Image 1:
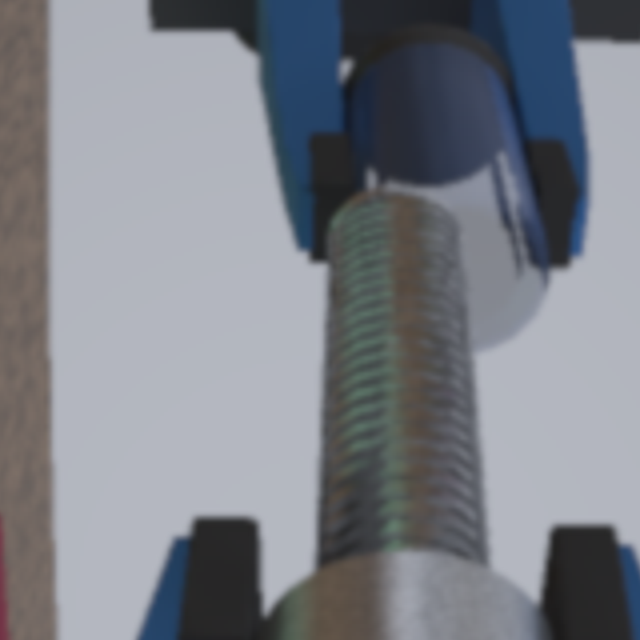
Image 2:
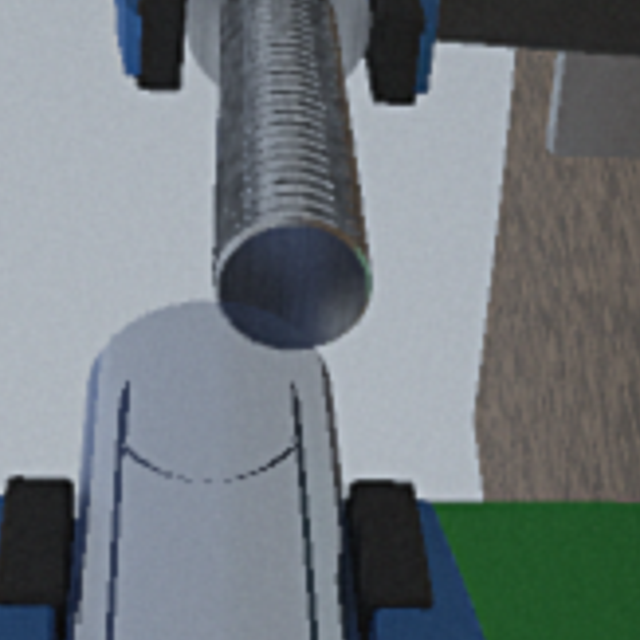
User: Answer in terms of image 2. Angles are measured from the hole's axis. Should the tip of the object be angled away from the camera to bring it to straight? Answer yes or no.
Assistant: yes

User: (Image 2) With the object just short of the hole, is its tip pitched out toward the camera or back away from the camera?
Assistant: Out toward the camera

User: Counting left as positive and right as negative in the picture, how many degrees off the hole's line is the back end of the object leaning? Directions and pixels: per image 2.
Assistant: -2°

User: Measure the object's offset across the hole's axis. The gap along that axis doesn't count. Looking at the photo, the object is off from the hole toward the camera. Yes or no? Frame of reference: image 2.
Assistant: Yes

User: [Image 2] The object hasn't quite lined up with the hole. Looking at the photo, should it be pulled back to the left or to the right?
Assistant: It should be pulled back to the left.

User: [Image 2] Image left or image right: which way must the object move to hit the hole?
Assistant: Image left
